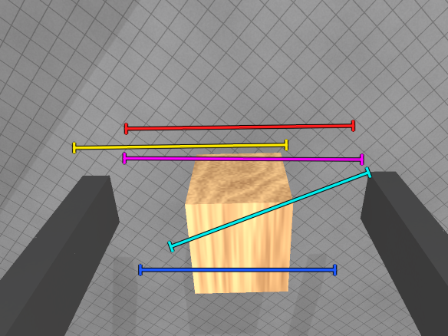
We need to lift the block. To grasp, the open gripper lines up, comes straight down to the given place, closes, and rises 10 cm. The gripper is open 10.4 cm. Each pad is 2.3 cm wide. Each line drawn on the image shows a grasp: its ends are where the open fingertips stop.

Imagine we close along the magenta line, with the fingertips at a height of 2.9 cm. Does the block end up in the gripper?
No.
